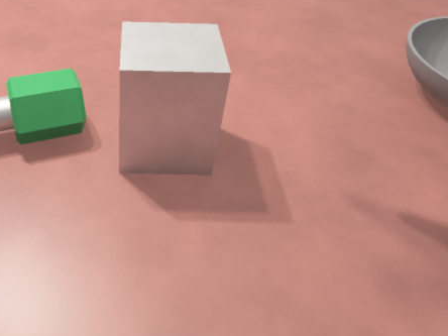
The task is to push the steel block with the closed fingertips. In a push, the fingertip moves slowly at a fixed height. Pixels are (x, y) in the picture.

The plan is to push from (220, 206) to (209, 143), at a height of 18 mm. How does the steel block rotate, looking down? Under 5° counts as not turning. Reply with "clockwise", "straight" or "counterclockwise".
counterclockwise
